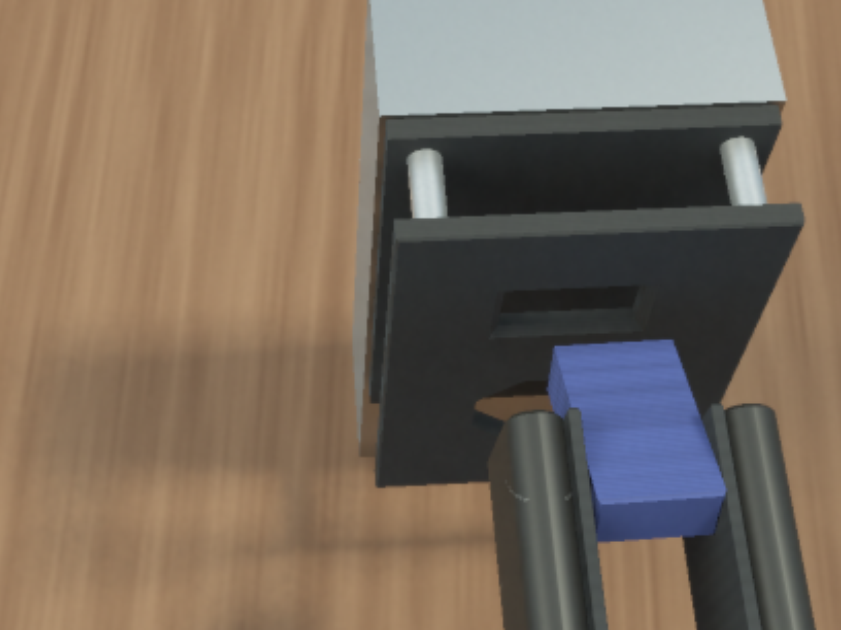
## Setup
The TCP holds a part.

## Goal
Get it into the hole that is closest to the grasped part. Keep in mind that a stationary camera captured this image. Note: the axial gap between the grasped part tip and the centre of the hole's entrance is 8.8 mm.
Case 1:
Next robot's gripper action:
Tilt the part's rear end 7 degrees to the left and 17 degrees away from the viewer, pivoting on its leading end. Roll it 3 degrees anticlockwise, as seen from its rear end. Shift the part 0.41 cm to the left. Then push it straight in.
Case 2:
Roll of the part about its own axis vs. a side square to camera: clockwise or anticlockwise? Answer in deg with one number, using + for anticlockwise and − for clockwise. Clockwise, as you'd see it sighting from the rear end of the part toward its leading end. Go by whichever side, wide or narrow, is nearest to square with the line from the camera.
-19
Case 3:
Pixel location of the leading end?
[608, 362]
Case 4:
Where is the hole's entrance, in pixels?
[572, 312]
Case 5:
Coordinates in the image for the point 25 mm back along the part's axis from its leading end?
[652, 499]
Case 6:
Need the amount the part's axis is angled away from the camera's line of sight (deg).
49 degrees
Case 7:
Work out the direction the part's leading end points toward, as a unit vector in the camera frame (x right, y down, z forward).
[-0.12, -0.60, 0.79]
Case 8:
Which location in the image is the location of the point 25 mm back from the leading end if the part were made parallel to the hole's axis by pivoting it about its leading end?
[634, 530]
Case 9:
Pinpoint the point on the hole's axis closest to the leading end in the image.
[580, 366]
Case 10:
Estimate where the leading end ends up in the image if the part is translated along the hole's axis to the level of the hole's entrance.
[600, 307]
